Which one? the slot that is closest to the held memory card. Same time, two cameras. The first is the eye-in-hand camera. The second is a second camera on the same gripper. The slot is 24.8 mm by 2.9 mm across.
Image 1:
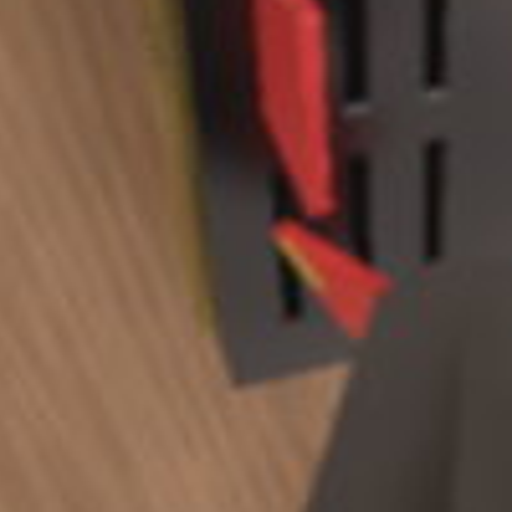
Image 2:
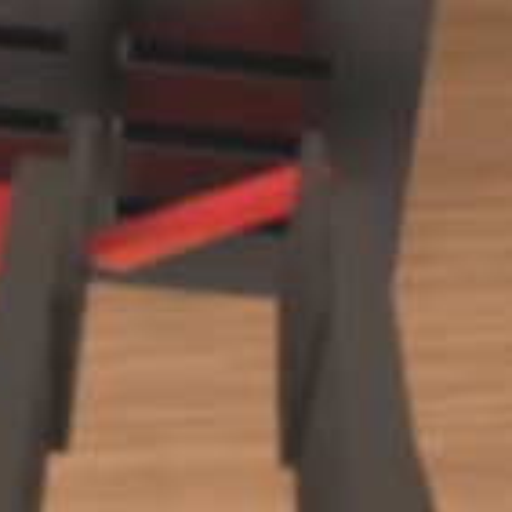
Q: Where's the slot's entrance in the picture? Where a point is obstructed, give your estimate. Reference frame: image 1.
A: (288, 249)

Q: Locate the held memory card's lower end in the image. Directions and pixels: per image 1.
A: (317, 279)

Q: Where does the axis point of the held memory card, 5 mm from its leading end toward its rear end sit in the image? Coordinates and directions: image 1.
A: (344, 295)

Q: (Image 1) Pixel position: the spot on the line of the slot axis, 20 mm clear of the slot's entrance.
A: (332, 351)

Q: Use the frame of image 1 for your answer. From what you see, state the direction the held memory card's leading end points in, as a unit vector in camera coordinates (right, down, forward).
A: [-0.77, -0.40, 0.49]

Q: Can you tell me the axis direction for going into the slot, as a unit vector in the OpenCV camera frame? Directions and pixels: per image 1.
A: [-0.40, -0.60, 0.69]

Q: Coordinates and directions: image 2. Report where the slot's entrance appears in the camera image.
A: (213, 219)

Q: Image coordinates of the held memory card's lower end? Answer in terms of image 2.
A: (213, 227)

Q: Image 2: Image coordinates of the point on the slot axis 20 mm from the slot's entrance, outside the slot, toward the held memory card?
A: (209, 293)

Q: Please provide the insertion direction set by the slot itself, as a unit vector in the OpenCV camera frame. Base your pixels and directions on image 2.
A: [0.00, -0.31, 0.95]

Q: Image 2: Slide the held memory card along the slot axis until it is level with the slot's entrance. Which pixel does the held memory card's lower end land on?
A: (214, 204)

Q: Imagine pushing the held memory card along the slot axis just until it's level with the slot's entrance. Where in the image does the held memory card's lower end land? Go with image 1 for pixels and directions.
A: (303, 246)

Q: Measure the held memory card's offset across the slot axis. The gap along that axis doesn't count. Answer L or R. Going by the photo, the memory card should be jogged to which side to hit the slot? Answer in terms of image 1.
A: L

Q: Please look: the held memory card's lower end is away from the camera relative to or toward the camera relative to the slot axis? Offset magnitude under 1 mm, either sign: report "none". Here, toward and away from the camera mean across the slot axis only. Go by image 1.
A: none

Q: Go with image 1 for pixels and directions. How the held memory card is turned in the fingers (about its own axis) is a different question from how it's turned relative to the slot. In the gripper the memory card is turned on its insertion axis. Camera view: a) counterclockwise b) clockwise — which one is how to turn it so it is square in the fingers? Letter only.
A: b

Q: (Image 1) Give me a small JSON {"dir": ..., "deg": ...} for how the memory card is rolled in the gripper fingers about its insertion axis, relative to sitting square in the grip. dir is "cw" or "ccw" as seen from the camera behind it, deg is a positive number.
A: {"dir": "ccw", "deg": 23}

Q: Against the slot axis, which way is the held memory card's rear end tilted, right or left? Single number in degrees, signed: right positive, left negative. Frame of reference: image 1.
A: 27

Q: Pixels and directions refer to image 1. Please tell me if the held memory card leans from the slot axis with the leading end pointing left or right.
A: left

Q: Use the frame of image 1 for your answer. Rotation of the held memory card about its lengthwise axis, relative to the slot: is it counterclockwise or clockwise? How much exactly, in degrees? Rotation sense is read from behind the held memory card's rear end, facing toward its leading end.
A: 25° counterclockwise

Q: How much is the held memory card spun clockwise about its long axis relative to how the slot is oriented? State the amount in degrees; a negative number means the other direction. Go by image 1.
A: -25

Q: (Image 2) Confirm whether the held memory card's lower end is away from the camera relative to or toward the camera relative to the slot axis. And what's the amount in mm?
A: 1.9 mm toward

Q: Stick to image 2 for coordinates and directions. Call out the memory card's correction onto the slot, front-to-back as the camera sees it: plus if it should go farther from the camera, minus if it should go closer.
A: +1.9 mm
